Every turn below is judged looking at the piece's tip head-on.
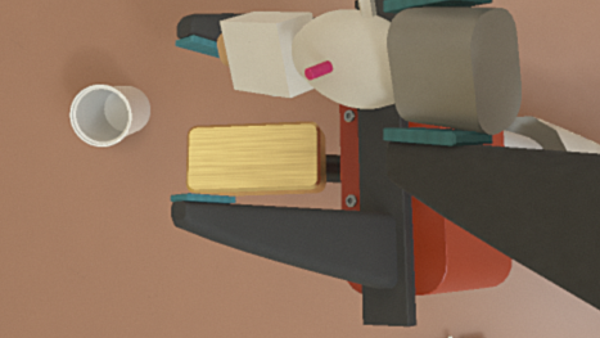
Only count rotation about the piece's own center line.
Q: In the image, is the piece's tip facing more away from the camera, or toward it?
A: away
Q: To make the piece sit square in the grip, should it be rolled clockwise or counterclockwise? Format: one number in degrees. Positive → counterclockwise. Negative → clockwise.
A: 18
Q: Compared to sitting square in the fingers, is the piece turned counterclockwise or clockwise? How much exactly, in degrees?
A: 18° clockwise
